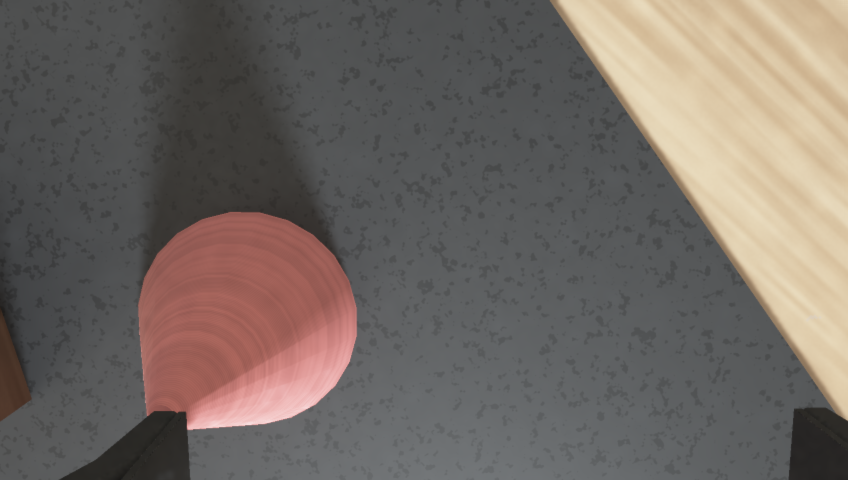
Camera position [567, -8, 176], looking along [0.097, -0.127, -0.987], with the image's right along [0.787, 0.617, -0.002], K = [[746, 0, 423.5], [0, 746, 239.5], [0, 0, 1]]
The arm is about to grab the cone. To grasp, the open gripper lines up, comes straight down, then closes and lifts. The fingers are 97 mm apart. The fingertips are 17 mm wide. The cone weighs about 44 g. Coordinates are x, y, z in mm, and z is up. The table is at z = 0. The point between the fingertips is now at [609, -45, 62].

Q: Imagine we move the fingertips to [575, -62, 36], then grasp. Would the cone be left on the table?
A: No.

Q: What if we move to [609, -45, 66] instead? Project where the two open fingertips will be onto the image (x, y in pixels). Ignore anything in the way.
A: [182, 471] and [799, 468]

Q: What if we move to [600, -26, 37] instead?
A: [251, 301] and [759, 298]

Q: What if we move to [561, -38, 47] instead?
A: [12, 233] and [569, 229]

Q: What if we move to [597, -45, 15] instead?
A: [212, 335] and [649, 333]

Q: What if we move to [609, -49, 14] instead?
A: [246, 377] and [673, 375]
